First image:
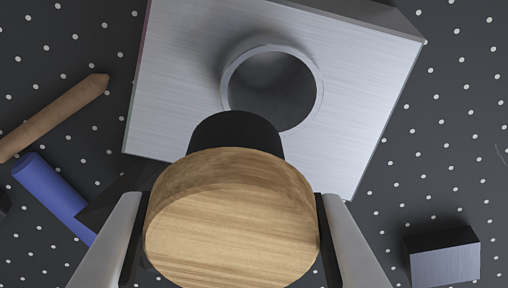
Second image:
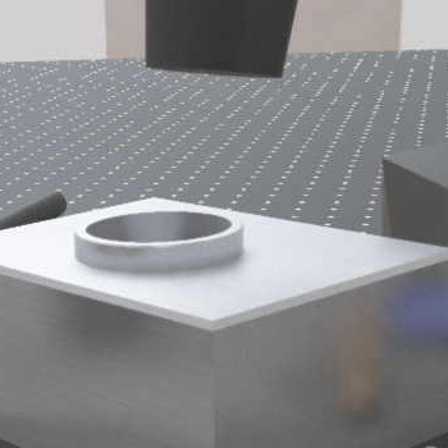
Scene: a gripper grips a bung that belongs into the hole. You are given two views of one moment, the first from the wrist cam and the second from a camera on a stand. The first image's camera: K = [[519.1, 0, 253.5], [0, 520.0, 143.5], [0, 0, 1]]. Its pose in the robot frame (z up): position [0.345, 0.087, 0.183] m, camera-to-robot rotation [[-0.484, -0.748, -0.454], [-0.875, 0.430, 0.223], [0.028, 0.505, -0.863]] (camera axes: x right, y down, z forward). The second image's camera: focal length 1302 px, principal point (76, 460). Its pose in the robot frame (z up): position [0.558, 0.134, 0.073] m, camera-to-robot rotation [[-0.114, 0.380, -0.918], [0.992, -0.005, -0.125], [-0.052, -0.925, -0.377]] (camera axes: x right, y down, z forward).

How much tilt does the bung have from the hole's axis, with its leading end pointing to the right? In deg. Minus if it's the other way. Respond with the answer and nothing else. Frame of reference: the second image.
-7
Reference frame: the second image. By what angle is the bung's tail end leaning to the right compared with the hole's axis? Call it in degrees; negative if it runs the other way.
7
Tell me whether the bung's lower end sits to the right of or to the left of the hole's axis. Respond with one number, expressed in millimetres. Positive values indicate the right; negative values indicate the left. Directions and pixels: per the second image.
12.6
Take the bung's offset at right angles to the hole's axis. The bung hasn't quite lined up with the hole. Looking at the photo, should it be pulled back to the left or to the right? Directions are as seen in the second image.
It should be pulled back to the left.
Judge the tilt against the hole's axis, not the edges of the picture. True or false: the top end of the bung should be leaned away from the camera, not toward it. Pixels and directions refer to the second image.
False
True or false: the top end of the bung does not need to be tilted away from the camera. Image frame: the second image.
True
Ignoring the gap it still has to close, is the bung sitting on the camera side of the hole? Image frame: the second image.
Yes
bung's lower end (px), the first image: (236, 147)
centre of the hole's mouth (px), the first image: (271, 93)
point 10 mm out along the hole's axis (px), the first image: (273, 106)
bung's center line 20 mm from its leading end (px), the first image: (233, 193)
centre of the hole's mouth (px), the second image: (158, 226)
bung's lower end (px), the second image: (213, 72)
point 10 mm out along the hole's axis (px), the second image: (156, 181)
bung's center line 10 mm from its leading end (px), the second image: (218, 22)
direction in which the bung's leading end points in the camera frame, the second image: [-0.08, 0.96, 0.26]
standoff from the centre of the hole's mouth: 33.0 mm
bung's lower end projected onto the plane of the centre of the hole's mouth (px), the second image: (215, 228)
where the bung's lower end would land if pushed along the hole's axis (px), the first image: (236, 101)
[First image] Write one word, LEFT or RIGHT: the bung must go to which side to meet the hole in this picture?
RIGHT
